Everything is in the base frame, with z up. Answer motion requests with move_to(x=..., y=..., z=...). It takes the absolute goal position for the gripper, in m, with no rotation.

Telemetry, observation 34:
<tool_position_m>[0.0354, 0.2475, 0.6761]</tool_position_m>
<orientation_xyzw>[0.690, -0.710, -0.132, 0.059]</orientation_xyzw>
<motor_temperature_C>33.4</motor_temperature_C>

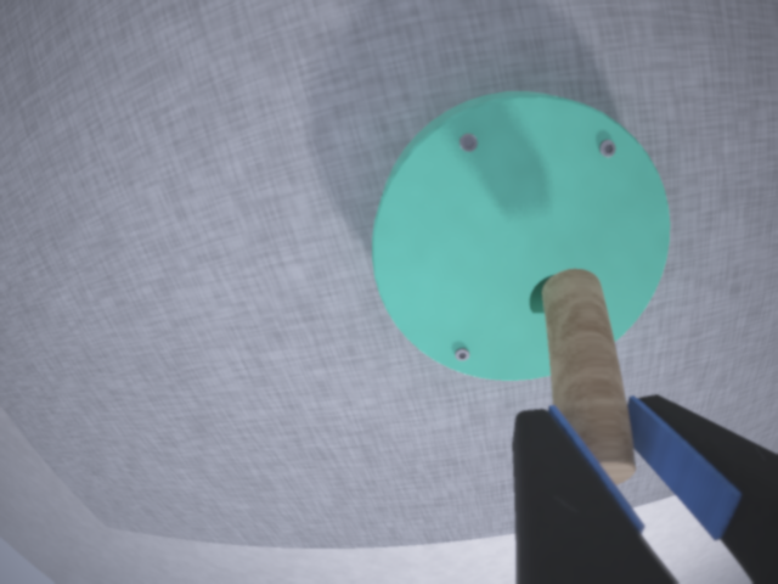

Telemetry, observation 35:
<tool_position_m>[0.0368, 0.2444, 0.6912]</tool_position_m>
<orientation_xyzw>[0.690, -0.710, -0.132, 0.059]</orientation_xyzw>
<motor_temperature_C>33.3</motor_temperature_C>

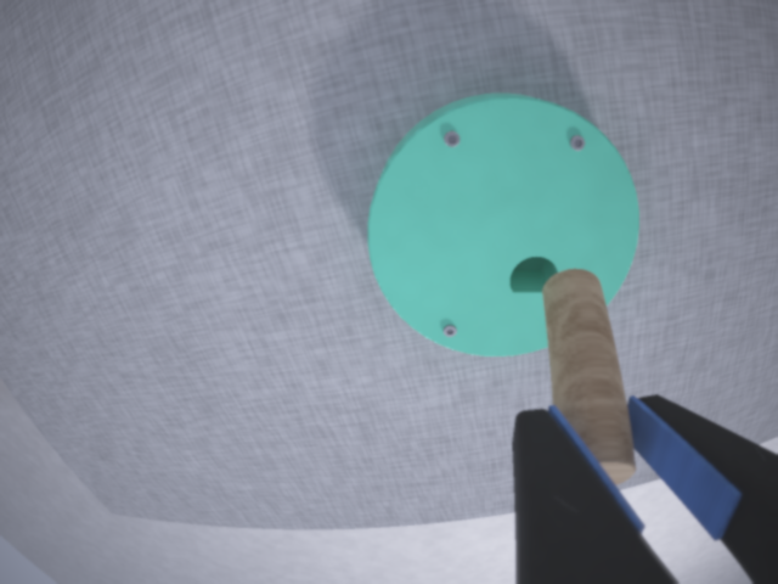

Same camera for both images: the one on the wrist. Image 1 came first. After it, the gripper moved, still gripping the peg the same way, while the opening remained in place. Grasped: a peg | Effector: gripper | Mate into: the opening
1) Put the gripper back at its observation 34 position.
move_to(x=0.0354, y=0.2475, z=0.6761)
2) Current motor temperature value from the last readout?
33.3 C
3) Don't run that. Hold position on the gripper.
move_to(x=0.0368, y=0.2444, z=0.6912)
